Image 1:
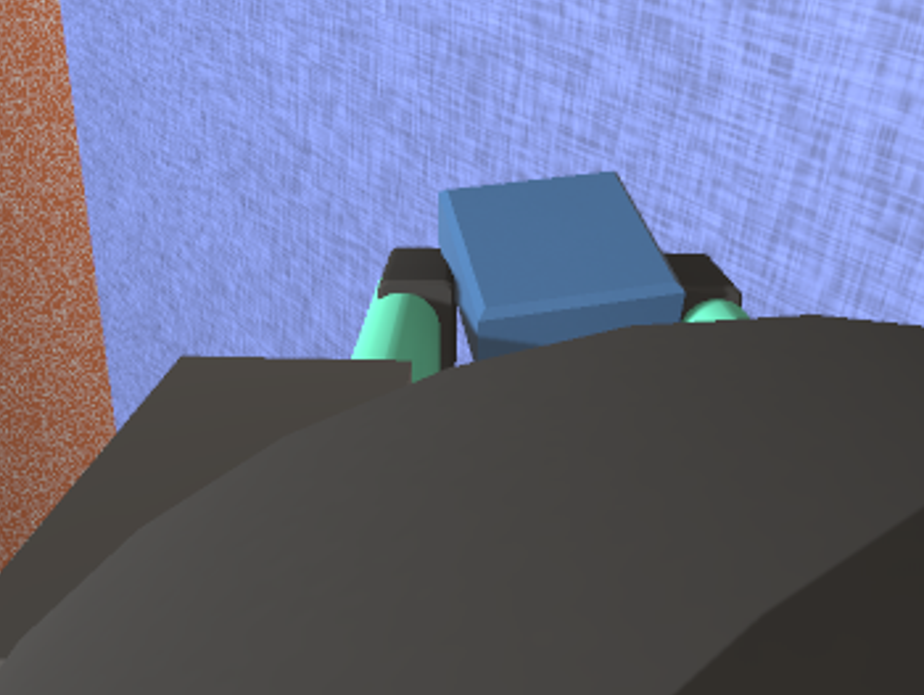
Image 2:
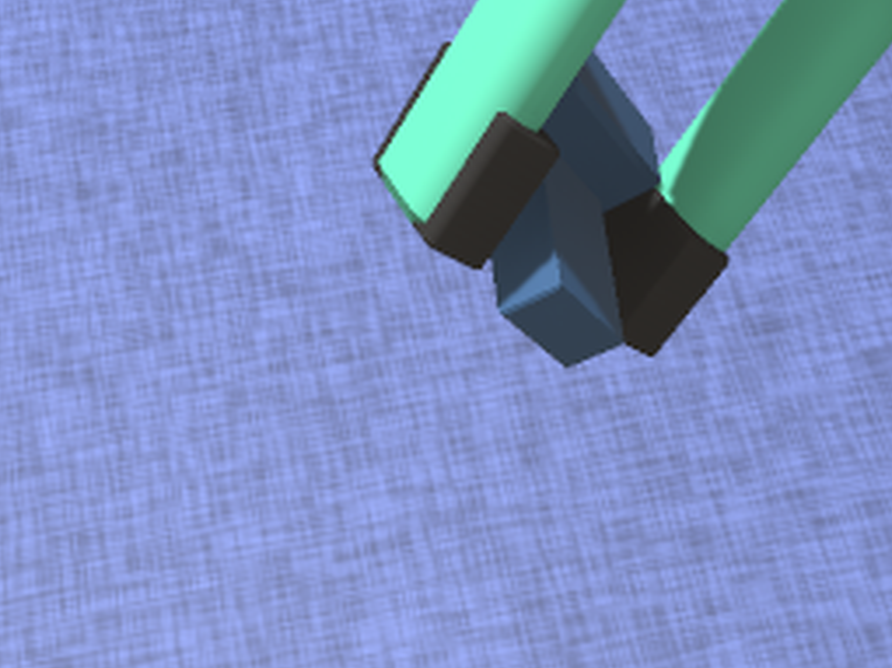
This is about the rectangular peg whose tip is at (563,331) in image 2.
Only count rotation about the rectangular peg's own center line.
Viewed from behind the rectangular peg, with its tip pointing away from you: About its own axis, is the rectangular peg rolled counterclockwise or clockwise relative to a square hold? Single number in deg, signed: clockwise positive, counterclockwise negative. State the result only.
-13
